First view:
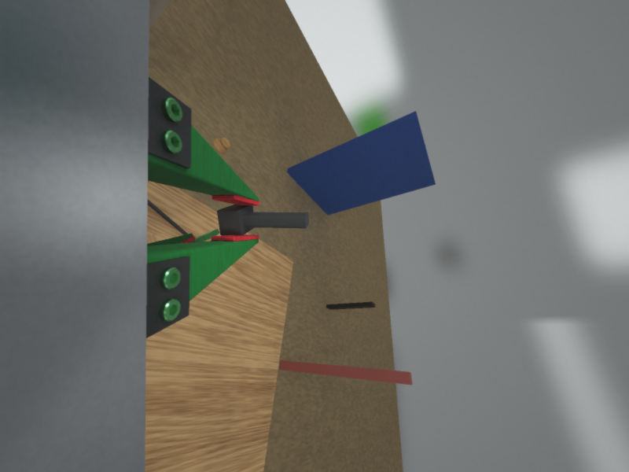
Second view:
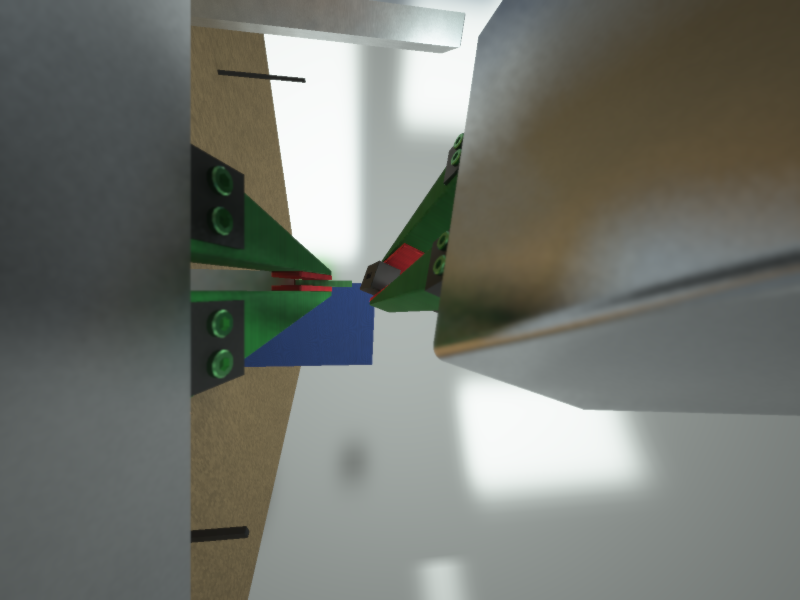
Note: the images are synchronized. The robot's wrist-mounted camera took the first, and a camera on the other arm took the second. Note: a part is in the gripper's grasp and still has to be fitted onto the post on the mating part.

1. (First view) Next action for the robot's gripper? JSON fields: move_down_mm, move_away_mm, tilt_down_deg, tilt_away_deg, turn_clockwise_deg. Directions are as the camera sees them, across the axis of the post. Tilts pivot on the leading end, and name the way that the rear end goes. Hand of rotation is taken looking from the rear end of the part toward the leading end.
{"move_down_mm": 4.4, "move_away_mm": -1.7, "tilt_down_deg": -21, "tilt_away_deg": -3, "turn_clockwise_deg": -4}
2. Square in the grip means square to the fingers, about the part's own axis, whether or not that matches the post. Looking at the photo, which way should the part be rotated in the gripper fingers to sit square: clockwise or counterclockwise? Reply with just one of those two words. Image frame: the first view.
clockwise
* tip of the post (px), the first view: x=215, y=233
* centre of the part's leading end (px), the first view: x=227, y=219
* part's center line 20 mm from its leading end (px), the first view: x=261, y=219
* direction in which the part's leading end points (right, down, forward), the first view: [-0.99, -0.02, 0.16]
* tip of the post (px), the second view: x=350, y=283
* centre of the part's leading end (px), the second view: x=368, y=275
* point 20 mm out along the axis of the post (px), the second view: x=389, y=284
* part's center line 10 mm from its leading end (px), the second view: x=386, y=283
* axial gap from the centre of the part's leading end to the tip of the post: 9.9 mm
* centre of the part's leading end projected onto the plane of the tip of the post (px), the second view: x=349, y=275
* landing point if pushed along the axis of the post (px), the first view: x=213, y=225
